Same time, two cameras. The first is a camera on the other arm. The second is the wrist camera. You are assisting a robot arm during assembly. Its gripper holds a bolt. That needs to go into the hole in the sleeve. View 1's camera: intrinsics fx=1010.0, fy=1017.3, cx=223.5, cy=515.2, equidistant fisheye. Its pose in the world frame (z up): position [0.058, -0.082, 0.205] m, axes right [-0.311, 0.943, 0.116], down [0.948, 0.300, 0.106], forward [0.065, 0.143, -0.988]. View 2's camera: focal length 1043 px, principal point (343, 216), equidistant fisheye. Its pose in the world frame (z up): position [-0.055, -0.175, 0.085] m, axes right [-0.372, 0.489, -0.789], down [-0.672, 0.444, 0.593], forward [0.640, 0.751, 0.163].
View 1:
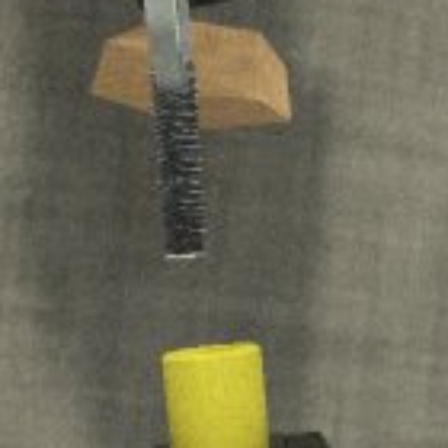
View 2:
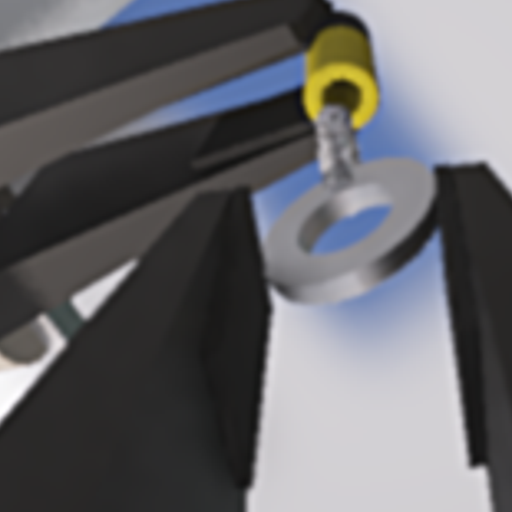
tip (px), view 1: (186, 258)
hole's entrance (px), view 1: (210, 349)
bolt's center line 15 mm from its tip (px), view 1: (176, 116)
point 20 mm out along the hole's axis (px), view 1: (190, 161)
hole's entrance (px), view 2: (342, 98)
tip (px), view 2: (334, 120)
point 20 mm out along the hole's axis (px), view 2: (347, 161)
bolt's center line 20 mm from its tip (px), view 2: (345, 194)
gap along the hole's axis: 9.8 mm
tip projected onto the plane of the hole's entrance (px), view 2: (332, 92)
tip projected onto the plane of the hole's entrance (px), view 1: (196, 351)
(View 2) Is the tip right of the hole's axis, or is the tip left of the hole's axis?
left
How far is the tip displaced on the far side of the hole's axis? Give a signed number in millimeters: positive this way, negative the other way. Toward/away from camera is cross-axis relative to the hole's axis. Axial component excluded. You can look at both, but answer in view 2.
-1.0
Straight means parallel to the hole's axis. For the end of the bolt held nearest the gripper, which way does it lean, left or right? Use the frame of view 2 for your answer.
right
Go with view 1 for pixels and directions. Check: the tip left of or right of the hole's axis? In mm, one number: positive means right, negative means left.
-1.5
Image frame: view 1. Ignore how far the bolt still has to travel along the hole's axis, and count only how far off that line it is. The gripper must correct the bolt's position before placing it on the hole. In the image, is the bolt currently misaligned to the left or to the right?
To the left
